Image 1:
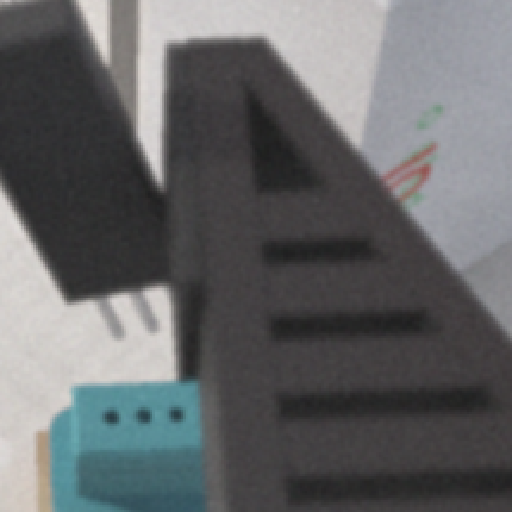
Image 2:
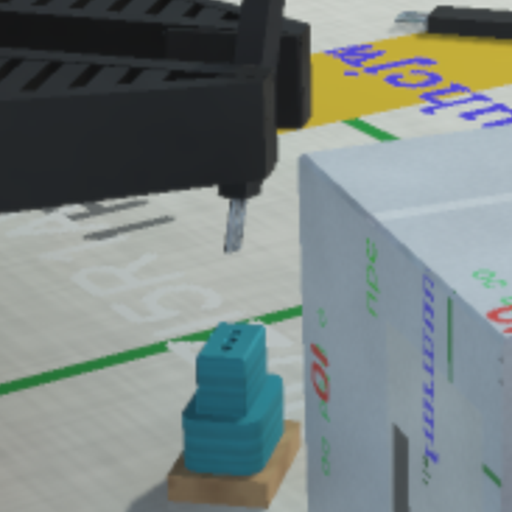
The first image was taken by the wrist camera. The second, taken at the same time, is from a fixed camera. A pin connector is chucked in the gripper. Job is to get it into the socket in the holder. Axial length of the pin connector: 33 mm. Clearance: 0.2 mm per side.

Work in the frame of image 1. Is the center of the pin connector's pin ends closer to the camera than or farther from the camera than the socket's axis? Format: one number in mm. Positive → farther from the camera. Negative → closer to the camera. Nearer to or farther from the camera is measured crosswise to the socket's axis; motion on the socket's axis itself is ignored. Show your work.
Image 1: tip at (153, 328), socket at (145, 415)
Image 2: tip at (232, 251), socket at (231, 339)
Let g be the gap along the axis, d the offset away from image 1's camera, and s the offset to the right in image 1
s ≈ 0.4 mm
In image 1 it looks 6.3 mm out along the axis: 0.44 g + 0.9 d = 6.3
In image 2 it looks 11.2 mm out along the axis: 0.91 g - 0.14 d - 0.38 s = 11.2
Solving: g = 12.6 mm, d = 0.8 mm
Answer: +0.8
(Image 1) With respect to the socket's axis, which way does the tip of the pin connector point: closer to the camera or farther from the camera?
Closer
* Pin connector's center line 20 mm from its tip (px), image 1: (69, 162)
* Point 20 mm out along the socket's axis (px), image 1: (148, 286)
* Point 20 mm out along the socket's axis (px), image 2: (225, 194)
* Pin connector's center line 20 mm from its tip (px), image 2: (252, 94)
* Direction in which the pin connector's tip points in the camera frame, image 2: [-0.14, 0.98, 0.11]
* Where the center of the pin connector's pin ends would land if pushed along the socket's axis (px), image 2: (236, 341)
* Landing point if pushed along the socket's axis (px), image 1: (150, 406)
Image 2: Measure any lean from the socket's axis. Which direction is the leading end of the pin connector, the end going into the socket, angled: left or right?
left
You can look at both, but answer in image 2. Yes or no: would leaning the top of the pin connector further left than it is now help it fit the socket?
yes
